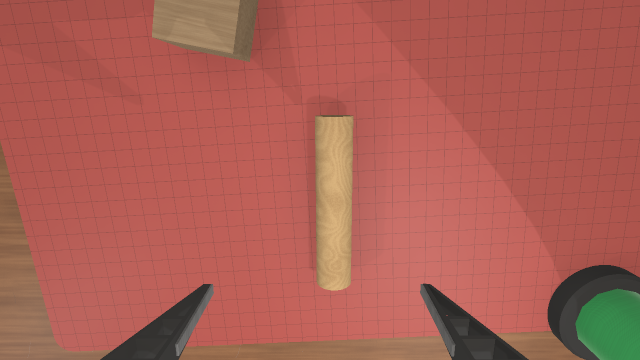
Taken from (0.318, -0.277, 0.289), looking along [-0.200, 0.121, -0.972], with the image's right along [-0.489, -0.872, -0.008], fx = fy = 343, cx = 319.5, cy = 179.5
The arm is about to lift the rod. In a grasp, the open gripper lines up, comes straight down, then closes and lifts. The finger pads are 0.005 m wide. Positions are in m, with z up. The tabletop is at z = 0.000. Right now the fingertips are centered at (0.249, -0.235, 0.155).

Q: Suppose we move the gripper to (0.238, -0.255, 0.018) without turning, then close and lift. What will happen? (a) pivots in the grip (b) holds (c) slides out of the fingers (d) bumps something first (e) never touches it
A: b
